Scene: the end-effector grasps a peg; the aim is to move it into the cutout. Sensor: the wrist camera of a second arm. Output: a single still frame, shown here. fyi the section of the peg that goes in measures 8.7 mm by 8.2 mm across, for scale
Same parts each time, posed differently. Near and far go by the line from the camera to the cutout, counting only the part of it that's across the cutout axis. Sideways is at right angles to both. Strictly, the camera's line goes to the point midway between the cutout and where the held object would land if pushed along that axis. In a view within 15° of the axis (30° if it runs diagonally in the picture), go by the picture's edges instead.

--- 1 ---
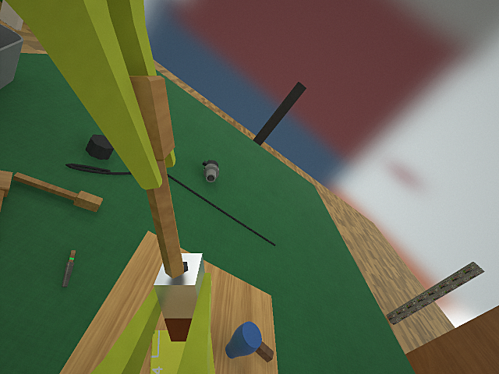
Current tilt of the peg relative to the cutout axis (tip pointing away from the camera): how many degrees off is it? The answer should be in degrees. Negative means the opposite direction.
-2

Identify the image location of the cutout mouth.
(179, 268)

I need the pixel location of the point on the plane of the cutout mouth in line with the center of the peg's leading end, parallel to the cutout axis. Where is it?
(176, 275)

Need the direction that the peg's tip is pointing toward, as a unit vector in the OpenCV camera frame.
[0.00, 0.89, 0.46]

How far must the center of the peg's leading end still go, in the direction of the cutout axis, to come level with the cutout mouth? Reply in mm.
3.1 mm

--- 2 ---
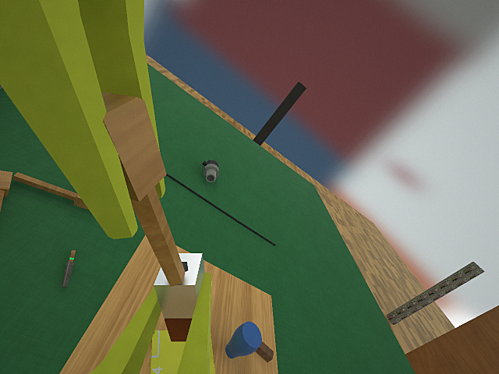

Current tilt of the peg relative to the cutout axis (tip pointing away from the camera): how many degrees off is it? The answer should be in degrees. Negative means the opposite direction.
10

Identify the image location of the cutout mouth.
(179, 268)

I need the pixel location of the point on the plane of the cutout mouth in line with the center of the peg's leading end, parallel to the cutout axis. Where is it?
(176, 279)

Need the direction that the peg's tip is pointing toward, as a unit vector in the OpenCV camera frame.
[0.00, 0.75, 0.66]

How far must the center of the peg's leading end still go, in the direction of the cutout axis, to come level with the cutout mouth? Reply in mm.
1.0 mm

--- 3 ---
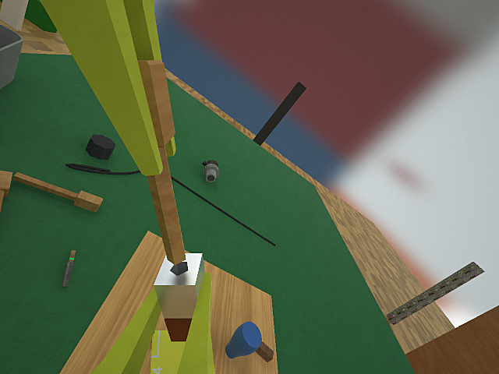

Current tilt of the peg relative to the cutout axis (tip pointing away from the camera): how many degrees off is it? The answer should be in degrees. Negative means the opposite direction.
0

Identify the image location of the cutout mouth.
(179, 268)

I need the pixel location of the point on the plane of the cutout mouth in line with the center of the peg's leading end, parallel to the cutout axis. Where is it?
(179, 268)

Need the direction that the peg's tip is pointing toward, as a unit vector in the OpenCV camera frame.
[0.00, 0.87, 0.50]

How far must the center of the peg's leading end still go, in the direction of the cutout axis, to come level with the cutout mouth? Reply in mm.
7.3 mm
